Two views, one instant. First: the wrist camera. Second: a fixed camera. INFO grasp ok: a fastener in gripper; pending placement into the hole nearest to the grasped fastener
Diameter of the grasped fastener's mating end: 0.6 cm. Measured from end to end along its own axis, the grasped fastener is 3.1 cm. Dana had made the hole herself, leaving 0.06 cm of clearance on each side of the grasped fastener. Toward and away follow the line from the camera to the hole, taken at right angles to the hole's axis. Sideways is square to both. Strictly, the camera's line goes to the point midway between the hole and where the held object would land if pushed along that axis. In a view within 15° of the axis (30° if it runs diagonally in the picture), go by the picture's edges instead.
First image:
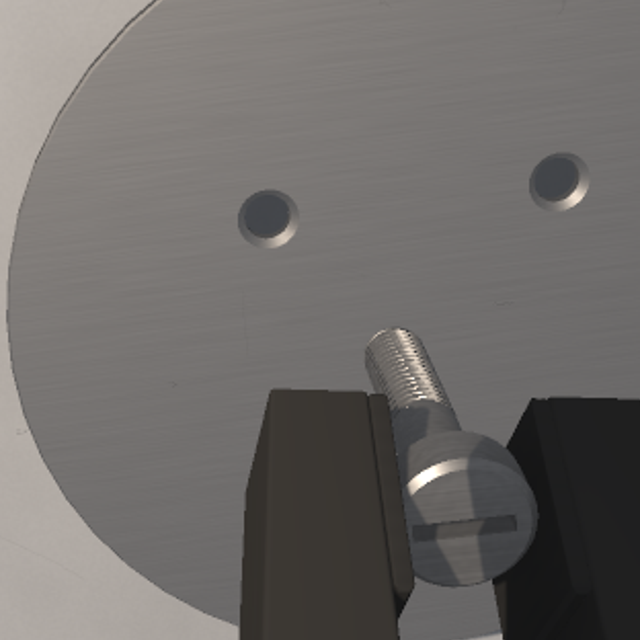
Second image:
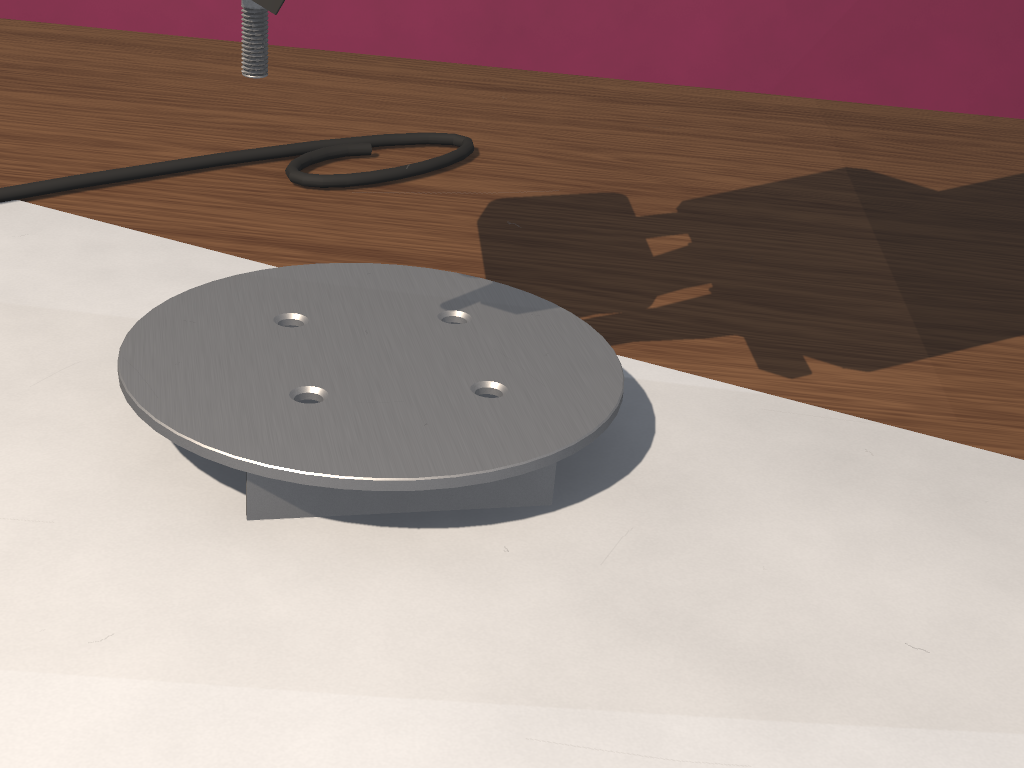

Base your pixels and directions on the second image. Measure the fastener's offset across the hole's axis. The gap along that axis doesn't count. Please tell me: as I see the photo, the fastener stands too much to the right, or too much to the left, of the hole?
Too much to the left
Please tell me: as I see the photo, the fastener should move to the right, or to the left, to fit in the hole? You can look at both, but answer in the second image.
To the right
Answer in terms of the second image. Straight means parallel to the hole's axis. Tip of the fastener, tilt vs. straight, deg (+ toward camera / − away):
-2°
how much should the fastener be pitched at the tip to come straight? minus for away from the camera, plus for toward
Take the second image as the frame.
+2°
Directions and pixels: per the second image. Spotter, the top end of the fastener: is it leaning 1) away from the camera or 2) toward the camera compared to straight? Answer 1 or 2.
2
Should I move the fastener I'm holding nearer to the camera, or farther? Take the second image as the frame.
I should move it nearer.
